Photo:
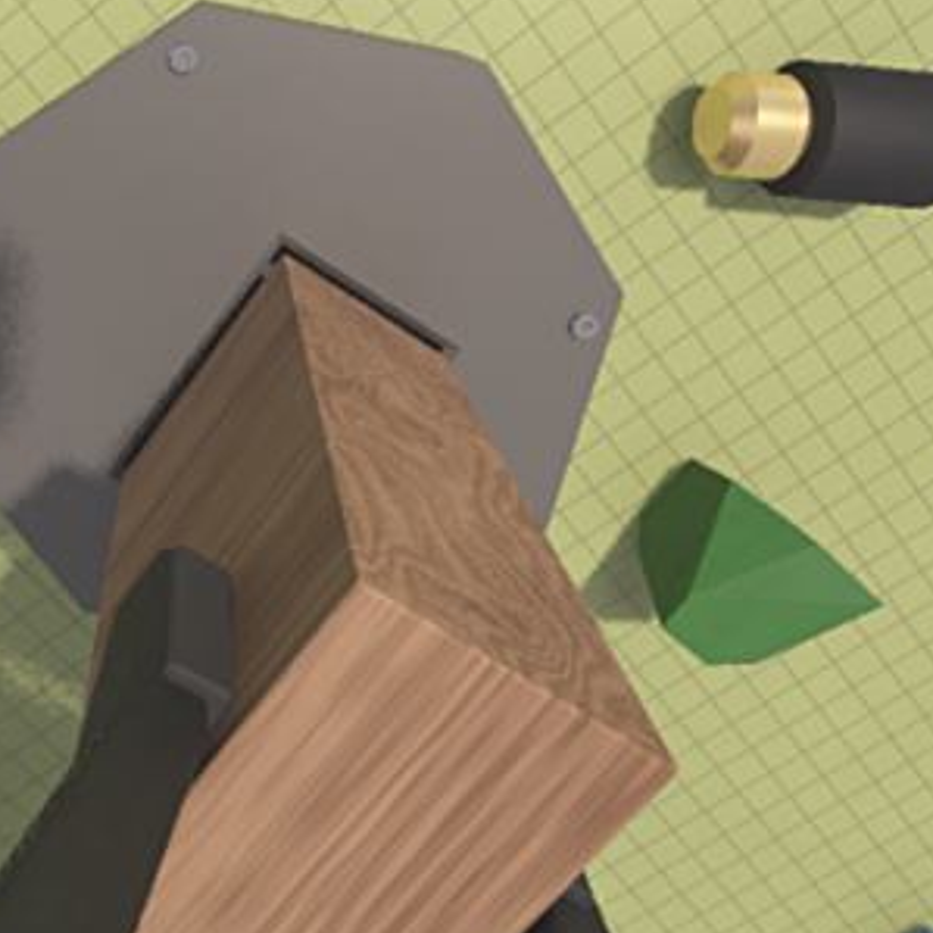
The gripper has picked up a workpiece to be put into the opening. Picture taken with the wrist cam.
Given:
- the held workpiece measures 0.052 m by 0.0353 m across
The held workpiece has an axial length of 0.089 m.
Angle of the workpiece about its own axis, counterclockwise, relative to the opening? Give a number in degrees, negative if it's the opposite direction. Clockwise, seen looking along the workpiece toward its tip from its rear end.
0
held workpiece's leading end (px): (281, 417)
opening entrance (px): (281, 412)
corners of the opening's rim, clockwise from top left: (282, 246), (446, 352), (279, 564), (120, 471)
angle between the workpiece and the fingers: 1°
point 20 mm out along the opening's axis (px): (289, 471)
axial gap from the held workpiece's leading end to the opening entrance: 1.7 mm
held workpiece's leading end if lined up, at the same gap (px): (281, 417)
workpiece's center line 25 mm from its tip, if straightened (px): (292, 494)
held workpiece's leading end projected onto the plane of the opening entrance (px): (280, 412)
